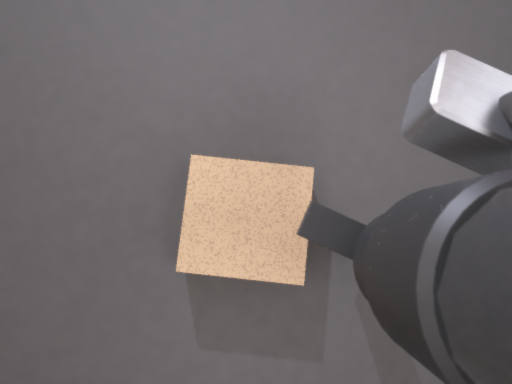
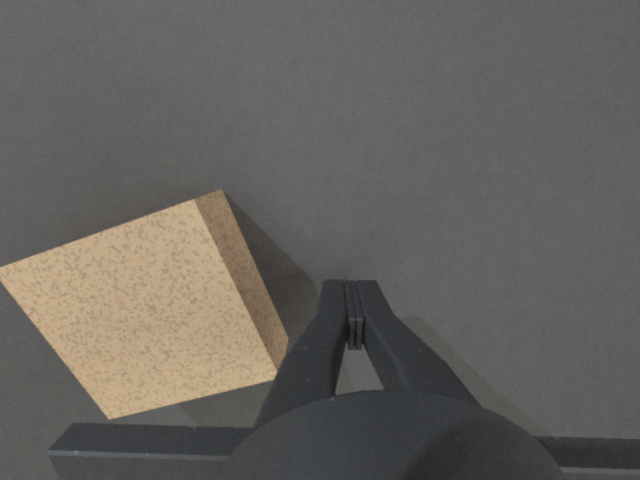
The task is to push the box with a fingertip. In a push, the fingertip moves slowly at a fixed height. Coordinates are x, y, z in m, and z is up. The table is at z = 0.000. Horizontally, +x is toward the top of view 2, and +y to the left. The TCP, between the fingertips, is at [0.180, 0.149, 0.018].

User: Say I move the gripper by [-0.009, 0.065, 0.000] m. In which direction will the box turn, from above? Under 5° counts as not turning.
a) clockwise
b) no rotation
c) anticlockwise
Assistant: b
